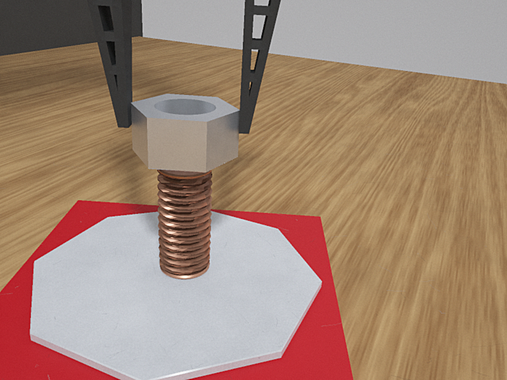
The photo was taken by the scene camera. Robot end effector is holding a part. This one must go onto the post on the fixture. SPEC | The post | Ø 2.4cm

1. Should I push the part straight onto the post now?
Yes. It's lined up and straight, so guide it straight on.

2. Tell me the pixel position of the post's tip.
(185, 165)

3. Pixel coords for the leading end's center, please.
(185, 153)

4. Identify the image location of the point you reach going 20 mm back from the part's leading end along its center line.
(185, 107)

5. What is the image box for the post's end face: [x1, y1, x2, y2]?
[159, 156, 210, 175]

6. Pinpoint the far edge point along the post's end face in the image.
(185, 156)

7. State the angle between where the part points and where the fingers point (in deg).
3.9°

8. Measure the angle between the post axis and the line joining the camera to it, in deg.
68.4°

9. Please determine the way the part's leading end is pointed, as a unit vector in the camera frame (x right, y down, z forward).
[-0.06, 0.91, 0.41]

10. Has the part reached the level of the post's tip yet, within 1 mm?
no

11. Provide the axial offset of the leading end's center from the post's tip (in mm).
5.1 mm

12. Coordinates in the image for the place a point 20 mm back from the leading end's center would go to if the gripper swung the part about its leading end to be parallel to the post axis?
(185, 107)

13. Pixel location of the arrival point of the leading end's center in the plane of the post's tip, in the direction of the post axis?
(185, 165)

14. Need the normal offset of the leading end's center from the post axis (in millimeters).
0.1 mm
